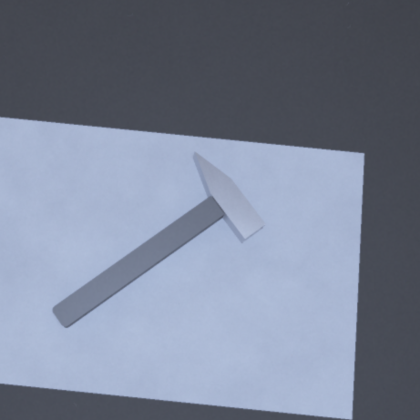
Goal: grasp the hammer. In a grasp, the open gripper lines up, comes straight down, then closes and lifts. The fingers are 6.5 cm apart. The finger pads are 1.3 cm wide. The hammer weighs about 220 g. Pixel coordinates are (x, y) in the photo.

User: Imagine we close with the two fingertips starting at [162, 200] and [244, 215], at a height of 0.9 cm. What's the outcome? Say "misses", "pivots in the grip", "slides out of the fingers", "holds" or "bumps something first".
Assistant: bumps something first
